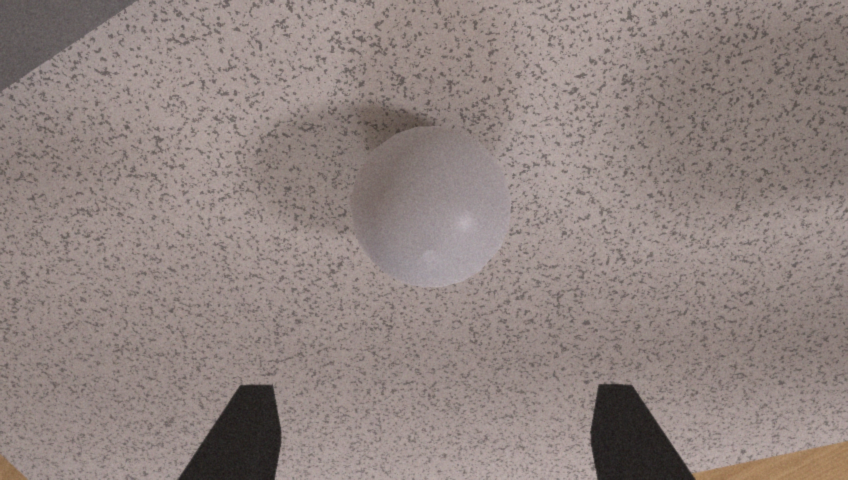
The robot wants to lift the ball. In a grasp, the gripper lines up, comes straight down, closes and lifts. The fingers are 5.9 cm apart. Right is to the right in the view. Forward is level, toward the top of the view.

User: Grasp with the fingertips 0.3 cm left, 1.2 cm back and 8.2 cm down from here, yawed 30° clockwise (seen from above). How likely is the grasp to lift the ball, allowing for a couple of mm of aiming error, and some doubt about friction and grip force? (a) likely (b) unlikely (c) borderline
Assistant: c
